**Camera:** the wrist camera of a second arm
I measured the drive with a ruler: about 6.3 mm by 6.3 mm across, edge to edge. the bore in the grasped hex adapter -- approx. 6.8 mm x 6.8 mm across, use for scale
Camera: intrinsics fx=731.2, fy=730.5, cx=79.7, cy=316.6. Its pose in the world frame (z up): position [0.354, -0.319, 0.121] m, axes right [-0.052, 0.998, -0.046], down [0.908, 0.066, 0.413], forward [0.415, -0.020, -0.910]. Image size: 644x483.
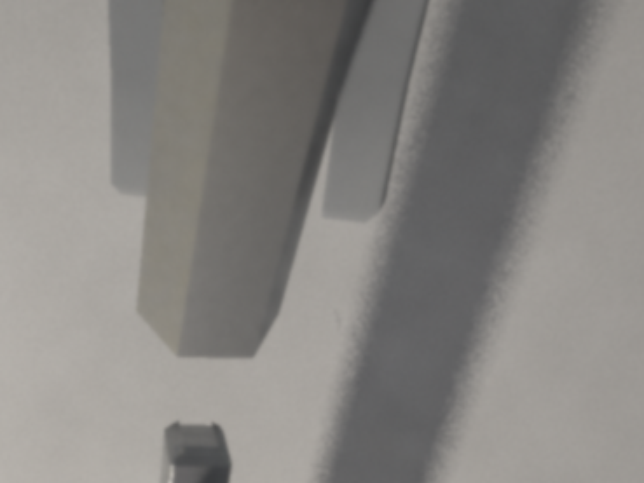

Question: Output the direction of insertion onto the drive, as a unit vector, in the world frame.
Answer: [1.00, 0.04, -0.08]
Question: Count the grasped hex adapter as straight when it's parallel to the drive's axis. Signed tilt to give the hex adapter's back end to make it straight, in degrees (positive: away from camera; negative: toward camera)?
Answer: +15°
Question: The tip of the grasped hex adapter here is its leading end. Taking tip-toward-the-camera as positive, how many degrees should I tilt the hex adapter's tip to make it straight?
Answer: 15 degrees
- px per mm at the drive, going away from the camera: 5.9
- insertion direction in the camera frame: [-0.01, 0.88, 0.48]
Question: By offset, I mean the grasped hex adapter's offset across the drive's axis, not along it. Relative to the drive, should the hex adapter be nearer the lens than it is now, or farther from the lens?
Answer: Nearer
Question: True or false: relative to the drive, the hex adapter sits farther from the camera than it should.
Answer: True
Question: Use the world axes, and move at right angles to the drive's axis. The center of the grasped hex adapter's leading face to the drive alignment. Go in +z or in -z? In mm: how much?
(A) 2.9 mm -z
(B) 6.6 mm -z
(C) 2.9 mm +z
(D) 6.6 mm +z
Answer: C
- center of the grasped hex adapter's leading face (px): (207, 314)
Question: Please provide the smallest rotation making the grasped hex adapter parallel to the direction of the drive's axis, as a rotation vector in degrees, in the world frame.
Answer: [1, -15, 1]
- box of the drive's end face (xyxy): [170, 419, 227, 451]
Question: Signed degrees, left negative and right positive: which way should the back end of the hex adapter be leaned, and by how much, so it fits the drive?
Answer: -3°
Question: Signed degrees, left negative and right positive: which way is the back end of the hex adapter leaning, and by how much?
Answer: +3°
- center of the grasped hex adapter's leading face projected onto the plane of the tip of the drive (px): (195, 418)
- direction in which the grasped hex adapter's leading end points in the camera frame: [-0.01, 0.72, 0.70]
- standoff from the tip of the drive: 12.6 mm
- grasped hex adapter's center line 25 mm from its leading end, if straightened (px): (236, 46)
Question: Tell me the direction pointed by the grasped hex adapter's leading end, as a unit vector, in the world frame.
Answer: [0.94, 0.02, -0.34]
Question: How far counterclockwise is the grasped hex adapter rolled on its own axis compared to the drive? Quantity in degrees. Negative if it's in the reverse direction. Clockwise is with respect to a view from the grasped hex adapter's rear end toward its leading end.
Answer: 0
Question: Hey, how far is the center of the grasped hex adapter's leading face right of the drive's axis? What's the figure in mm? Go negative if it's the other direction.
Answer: -0.5
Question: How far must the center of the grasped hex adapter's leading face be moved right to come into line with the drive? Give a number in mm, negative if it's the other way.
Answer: +0.5
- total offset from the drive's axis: 2.9 mm
